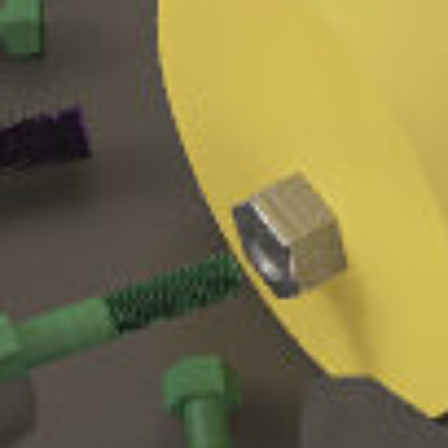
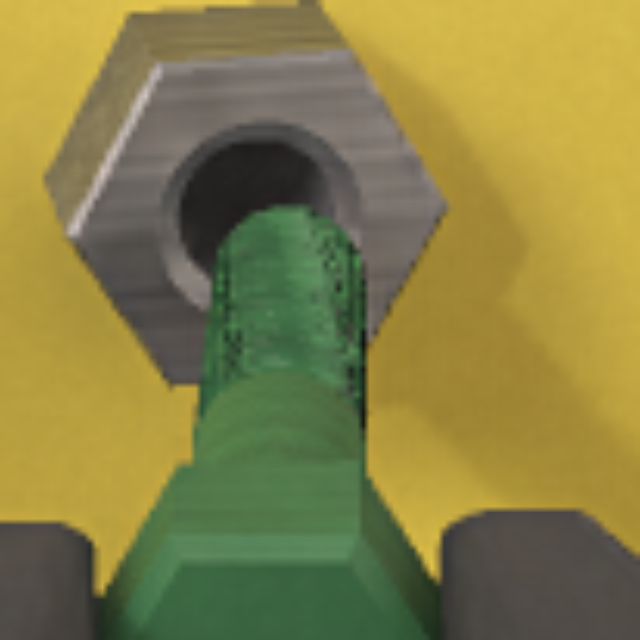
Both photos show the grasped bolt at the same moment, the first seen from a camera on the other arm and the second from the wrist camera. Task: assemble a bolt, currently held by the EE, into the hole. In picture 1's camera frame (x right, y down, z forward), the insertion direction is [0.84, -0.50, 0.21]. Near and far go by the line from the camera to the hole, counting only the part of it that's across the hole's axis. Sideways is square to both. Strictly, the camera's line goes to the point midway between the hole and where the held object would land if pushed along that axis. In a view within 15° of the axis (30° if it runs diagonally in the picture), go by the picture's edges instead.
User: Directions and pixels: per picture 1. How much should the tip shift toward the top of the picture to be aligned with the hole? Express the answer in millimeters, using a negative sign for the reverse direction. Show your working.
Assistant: Tip at [234, 273], hole at [264, 252]
Gap along the axis ≈ 6.2 mm
Pushed straight in, it lands at [264, 256]
Its miss has a component of 4.0 px toward the bottom of the picture
Scale that way ≈ 5.89 px/mm
Offset = 4.0 / 5.89 = 0.7 mm
So: 0.7
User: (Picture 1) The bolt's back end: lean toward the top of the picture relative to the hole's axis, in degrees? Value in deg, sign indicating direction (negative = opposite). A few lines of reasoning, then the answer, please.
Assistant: Tip at [234, 273]
30 mm back along its center line: [68, 330]
If it were straight, that would be at [84, 359]
The difference has a component of 33.0 px toward the top of the picture
At about 6.04 px/mm, that's 33.0 / 6.04 = 5.5 mm
Its back end leans asin(5.5 / 30) = 11° that way, so its tip points toward the bottom of the picture
So: 11
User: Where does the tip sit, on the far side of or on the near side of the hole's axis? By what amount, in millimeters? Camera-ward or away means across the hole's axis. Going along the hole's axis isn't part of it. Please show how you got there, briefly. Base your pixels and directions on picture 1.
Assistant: Picture 1: tip at [234, 273], hole at [264, 252]
Picture 2: tip at [289, 277], hole at [260, 223]
Let g be the gap along the axis, d the offset away from picture 1's camera, and s the offset downward in picture 1
s ≈ 0.7 mm
In picture 1 it looks 6.0 mm out along the axis: 0.94 g + 0.34 d = 6.0
In picture 2 it looks -0.1 mm across the axis (right is positive): -0.78 d + 0.63 s = -0.1
Solving: g = 6.1 mm, d = 0.7 mm
So: far side, 0.7 mm
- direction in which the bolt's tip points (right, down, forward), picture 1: [0.93, -0.33, 0.14]
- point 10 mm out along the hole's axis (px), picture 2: [295, 286]
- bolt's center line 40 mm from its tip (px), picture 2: [271, 613]
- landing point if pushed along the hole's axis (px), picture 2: [267, 238]
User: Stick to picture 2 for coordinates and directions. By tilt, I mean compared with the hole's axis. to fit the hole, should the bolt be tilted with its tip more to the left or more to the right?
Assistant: left
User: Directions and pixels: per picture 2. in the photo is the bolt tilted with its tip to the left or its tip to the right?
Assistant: right
